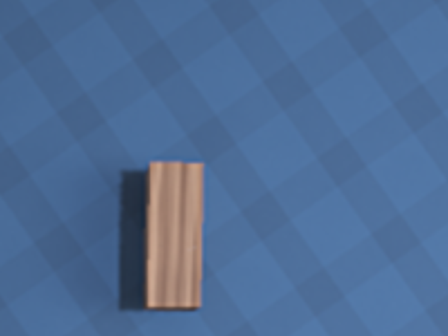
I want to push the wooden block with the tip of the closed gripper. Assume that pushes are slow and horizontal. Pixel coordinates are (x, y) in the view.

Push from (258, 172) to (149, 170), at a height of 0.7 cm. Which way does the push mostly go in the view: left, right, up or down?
left

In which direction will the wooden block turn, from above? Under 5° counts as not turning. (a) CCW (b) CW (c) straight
a
